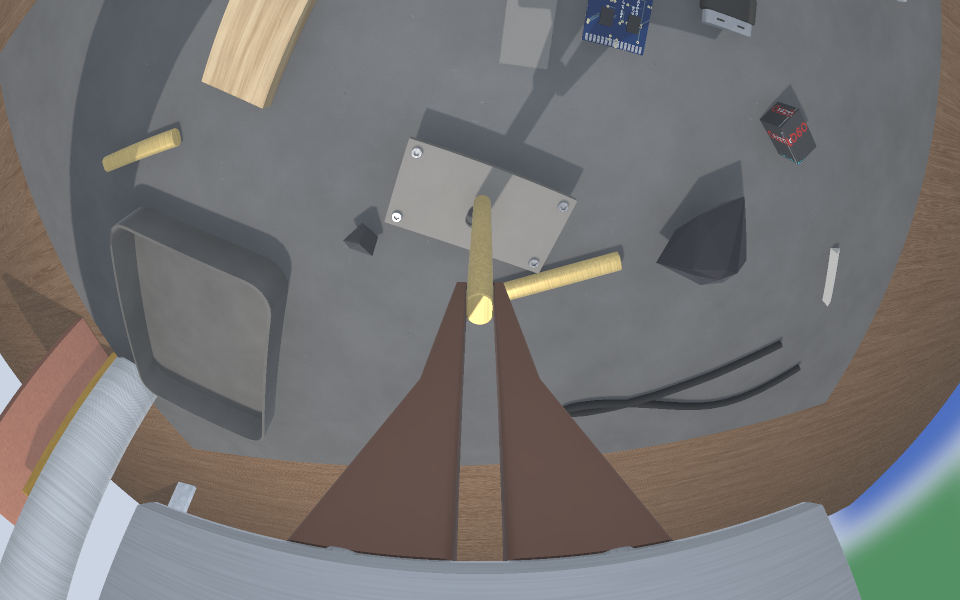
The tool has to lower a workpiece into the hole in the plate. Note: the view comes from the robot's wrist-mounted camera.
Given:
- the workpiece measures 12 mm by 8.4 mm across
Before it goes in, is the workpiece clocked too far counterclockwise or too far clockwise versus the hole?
counterclockwise

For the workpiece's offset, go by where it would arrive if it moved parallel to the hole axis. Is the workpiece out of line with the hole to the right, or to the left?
right

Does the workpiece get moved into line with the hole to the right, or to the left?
left

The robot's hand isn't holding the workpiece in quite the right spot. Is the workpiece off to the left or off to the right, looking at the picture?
It's off to the right.

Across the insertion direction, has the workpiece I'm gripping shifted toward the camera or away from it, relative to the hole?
It has shifted toward the camera.

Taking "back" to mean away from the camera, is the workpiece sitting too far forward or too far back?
too far forward
